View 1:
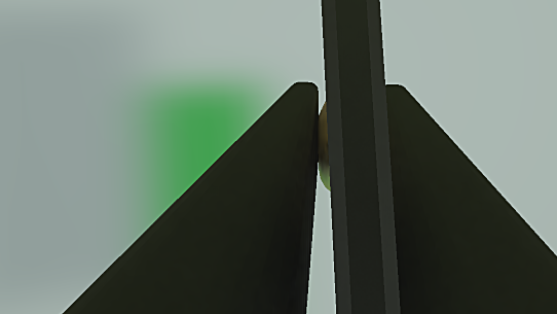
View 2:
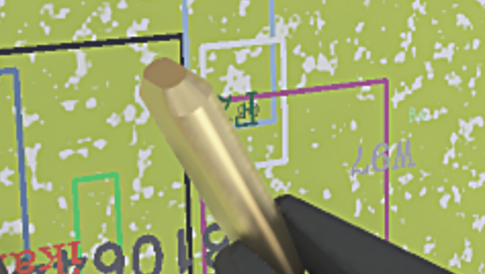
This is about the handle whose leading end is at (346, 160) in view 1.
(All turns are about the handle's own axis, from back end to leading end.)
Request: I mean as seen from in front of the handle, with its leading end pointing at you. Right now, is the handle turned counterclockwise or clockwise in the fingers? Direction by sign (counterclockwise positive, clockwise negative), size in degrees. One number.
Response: -5
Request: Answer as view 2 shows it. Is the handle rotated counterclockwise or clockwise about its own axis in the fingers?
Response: Clockwise
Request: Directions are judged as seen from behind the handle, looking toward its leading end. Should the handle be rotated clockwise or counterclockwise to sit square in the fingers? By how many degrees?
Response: 5 degrees clockwise
